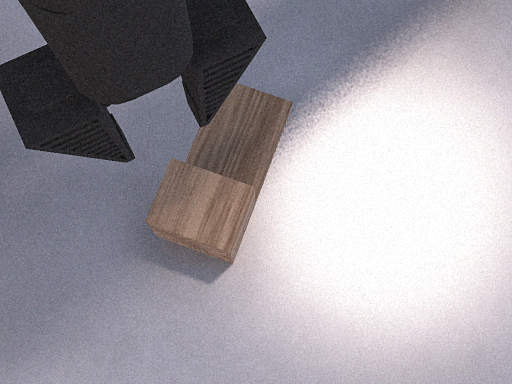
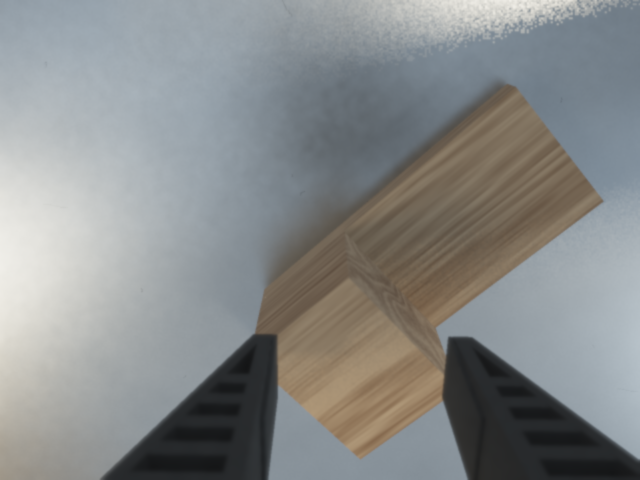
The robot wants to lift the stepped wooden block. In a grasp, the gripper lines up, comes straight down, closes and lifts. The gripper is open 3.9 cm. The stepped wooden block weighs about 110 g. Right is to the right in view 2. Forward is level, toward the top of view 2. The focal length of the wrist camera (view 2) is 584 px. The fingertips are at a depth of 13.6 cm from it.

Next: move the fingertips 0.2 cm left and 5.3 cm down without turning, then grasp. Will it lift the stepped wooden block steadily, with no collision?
No.

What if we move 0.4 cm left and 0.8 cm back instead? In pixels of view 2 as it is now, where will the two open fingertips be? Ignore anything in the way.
(260, 395) and (424, 397)

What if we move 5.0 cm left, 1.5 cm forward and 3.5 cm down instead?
(107, 250) and (246, 252)

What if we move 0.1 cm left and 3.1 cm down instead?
(281, 304) and (418, 306)

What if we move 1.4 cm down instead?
(281, 334) and (433, 336)

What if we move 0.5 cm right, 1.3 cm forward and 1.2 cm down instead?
(298, 292) and (457, 294)

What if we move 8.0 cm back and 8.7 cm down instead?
(297, 414) and (390, 415)

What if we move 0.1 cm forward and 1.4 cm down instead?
(281, 332) and (434, 334)
